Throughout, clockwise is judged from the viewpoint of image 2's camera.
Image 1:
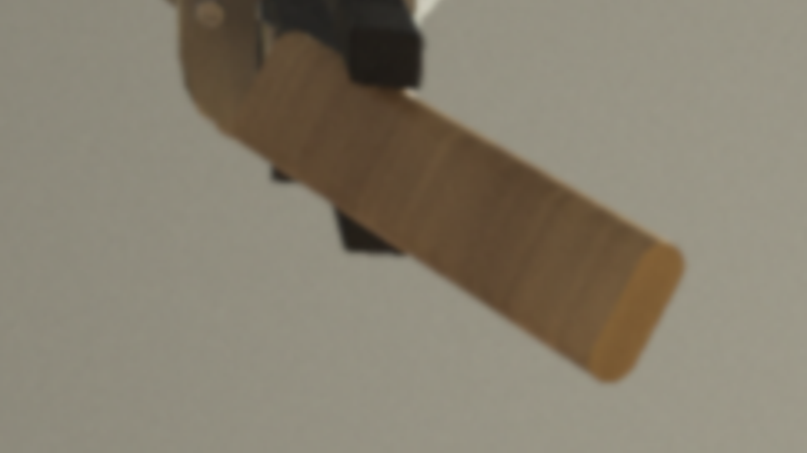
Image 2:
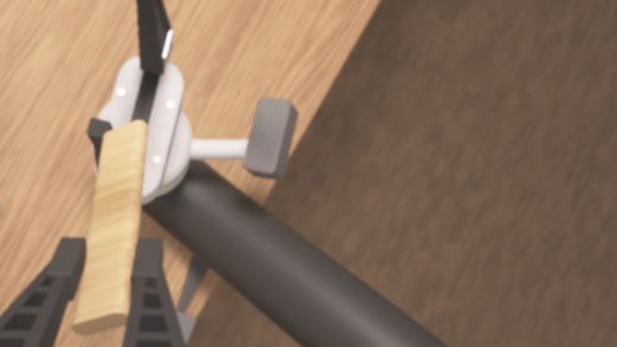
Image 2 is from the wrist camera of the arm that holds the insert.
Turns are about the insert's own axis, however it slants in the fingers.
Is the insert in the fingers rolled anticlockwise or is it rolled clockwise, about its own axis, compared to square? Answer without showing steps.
anticlockwise
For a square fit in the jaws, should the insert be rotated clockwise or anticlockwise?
clockwise
